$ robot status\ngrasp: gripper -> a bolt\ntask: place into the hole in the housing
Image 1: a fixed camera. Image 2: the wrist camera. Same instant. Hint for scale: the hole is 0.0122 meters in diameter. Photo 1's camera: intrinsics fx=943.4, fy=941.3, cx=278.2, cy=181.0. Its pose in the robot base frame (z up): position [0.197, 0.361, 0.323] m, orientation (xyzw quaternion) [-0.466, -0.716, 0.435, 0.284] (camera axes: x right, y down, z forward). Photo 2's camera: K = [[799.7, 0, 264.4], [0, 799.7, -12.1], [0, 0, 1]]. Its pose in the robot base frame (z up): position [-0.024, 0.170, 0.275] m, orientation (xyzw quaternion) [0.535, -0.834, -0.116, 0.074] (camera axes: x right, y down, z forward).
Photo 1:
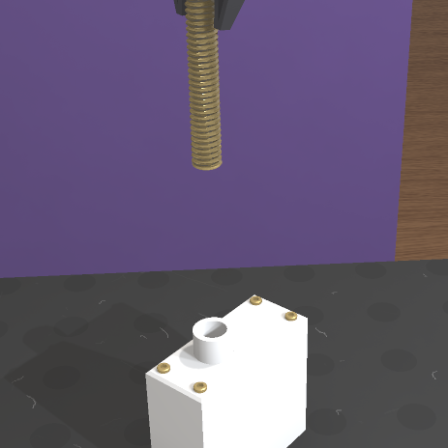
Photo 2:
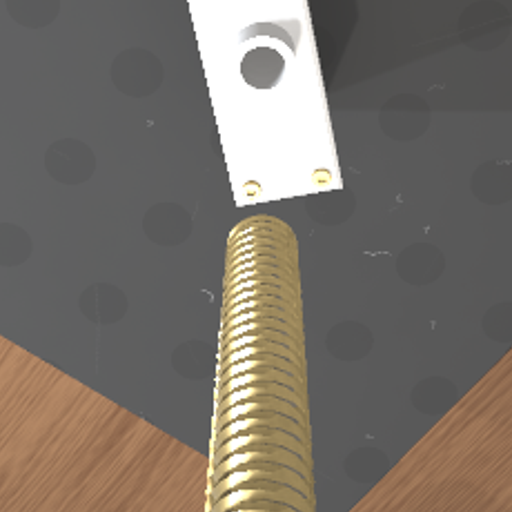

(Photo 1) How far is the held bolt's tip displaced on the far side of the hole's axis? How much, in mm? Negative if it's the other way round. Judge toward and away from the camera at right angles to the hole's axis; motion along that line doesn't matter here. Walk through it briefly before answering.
Photo 1: tip at [206, 164], hole at [212, 329]
Photo 2: tip at [262, 244], hole at [263, 68]
Let g be the gap along the axis, d the offset away from photo 1's camera, and s the offset to the right in photo 1
s ≈ 0.0 mm
In photo 1 it looks 63.9 mm out along the axis: 0.81 g + 0.59 d = 63.9
In photo 2 it looks 0.0 mm across the axis (right is positive): 0.81 d - 0.59 s = 0.0
Solving: g = 78.9 mm, d = 0.0 mm
Answer: 0.0
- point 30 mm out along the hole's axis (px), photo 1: [210, 270]
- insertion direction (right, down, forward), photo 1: [0.00, 0.89, 0.46]
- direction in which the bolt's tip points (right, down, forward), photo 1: [0.00, 0.89, 0.46]
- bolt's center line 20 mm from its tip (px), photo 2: [261, 326]
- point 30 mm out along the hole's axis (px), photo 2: [262, 117]
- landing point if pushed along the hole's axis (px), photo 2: [263, 68]
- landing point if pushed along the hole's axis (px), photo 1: [213, 329]
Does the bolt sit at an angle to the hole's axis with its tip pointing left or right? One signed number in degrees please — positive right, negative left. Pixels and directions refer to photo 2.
0
